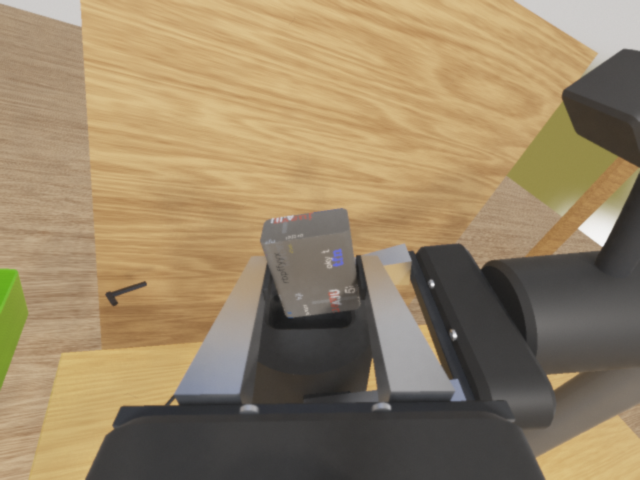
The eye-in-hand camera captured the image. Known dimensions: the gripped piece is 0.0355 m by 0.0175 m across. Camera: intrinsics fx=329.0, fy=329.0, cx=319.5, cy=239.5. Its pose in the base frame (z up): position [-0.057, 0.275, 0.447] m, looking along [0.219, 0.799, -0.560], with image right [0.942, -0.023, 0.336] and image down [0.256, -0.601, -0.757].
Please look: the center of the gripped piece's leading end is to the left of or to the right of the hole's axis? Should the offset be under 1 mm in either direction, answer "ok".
Right

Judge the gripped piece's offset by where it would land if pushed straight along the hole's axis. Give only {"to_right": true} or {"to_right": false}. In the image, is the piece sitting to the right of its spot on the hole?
{"to_right": true}

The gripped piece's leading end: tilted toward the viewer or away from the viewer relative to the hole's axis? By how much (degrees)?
0°

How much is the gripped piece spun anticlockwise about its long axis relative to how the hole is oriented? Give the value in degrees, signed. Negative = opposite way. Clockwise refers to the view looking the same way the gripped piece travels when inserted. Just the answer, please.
-1

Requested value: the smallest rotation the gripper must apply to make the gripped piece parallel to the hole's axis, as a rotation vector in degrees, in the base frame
[0, 10, 0]

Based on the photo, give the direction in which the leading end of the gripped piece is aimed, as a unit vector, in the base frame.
[0.49, 0.00, -0.87]

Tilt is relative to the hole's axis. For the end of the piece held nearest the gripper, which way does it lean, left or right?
left

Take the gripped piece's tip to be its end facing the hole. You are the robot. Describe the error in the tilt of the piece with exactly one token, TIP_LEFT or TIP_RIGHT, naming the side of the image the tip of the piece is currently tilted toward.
TIP_RIGHT

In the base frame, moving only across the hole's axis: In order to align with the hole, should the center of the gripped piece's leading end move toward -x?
Yes

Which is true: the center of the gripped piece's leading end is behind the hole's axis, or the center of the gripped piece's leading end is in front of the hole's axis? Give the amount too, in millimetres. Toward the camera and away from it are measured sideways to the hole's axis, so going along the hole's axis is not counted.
4.0 mm in front

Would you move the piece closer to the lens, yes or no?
No

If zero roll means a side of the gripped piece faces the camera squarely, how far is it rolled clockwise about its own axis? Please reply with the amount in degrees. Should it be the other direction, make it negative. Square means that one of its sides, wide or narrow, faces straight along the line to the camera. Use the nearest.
9

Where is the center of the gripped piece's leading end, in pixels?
(322, 299)

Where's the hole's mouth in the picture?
(310, 307)

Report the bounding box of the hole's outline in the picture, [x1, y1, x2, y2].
[266, 289, 353, 327]

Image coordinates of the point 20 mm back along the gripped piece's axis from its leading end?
(315, 269)

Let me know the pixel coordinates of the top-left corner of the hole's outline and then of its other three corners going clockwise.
(271, 291), (348, 289), (353, 325), (266, 327)

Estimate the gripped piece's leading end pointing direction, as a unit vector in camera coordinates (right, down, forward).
[0.17, 0.79, 0.59]

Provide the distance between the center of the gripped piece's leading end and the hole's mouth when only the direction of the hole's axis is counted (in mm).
10.2

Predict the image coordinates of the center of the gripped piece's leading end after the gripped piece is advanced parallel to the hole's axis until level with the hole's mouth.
(322, 313)

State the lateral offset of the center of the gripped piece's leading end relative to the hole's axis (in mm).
7.3
